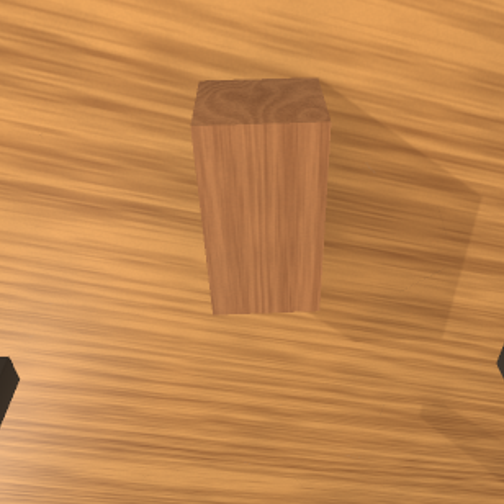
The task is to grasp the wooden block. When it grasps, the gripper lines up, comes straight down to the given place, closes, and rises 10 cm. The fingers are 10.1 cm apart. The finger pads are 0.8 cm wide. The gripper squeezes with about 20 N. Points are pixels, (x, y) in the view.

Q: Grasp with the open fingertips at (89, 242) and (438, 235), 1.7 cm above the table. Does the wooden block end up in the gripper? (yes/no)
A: yes
